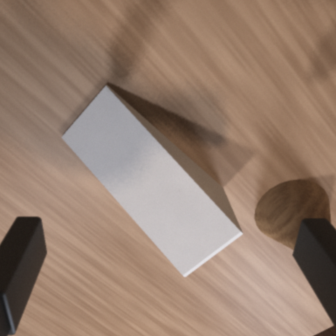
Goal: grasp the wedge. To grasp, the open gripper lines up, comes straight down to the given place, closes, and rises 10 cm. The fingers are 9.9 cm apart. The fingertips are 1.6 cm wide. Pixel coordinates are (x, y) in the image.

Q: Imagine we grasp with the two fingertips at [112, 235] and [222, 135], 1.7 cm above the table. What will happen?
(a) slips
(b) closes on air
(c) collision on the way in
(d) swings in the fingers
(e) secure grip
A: e
